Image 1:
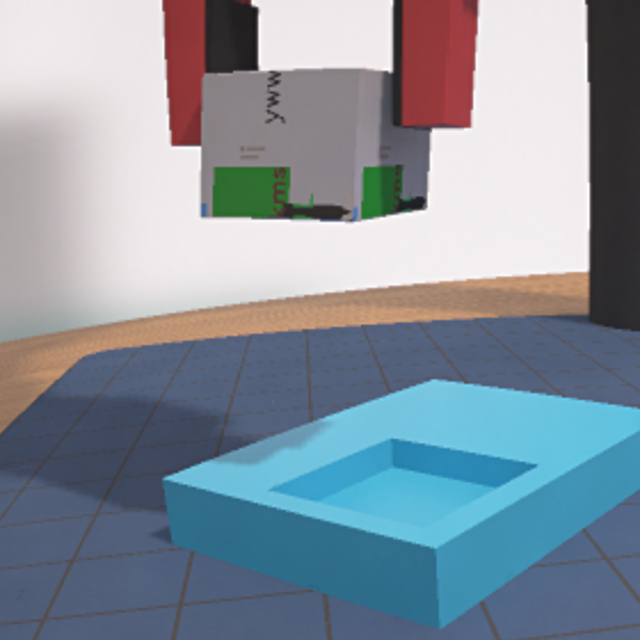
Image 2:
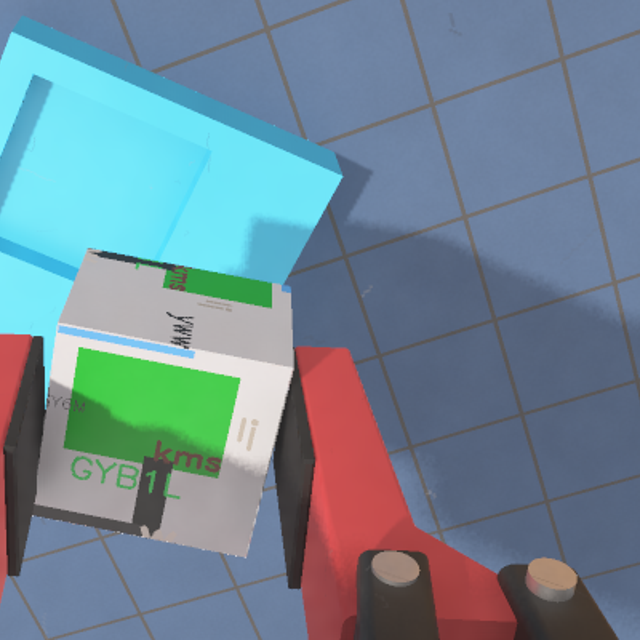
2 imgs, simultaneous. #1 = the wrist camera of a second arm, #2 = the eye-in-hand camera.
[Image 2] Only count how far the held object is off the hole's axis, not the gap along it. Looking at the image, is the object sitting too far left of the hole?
No

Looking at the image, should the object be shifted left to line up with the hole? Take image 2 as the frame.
Yes

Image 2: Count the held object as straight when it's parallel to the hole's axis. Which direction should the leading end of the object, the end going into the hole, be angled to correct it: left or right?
left

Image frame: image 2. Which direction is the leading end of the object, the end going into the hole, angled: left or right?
right

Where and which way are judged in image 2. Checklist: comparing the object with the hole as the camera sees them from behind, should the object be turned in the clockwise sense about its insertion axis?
Yes

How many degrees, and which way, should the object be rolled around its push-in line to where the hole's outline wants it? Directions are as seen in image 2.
14° clockwise.

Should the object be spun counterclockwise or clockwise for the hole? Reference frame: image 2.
Clockwise

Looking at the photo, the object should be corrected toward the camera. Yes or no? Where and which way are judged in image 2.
Yes

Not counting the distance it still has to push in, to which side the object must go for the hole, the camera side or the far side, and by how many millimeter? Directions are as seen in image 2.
To the camera side, 5.1 mm.

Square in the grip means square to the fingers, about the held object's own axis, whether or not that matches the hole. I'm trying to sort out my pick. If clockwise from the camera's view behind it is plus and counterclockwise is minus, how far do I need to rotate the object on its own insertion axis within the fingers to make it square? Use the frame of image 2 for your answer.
-7°
